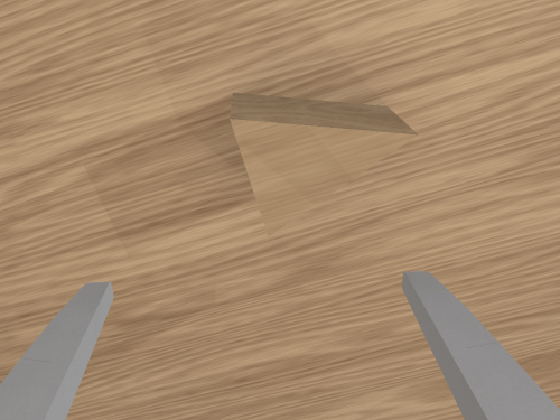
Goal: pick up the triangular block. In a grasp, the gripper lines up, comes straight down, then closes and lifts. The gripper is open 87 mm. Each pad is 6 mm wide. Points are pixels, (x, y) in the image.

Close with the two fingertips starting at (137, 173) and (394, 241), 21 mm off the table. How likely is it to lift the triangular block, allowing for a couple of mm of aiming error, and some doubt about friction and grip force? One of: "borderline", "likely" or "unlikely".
borderline
